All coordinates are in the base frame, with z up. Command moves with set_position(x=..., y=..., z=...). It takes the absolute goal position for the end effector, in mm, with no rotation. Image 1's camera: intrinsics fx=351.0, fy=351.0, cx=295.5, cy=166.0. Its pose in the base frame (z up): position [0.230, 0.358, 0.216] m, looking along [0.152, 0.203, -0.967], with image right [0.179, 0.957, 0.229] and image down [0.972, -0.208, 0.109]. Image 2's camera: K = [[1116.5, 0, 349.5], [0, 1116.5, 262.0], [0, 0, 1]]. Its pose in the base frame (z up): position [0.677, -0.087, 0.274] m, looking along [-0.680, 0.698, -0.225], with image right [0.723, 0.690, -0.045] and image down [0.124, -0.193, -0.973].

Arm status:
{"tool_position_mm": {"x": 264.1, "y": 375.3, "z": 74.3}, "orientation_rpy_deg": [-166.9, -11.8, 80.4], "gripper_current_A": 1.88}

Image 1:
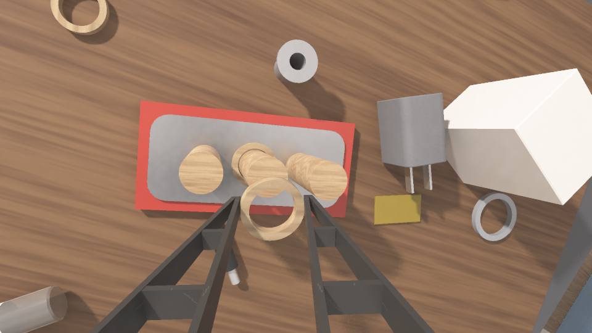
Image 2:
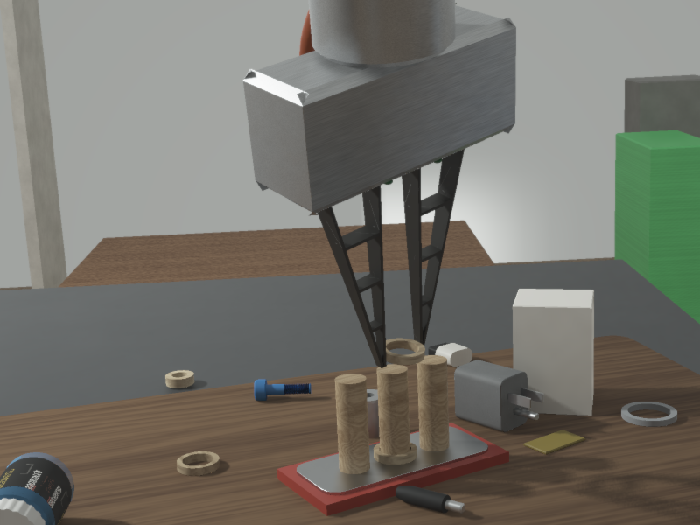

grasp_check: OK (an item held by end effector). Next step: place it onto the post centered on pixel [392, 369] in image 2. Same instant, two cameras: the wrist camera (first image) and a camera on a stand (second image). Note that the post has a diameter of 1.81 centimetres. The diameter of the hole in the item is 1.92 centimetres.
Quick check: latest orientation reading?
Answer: [-166.9, -11.8, 80.4]
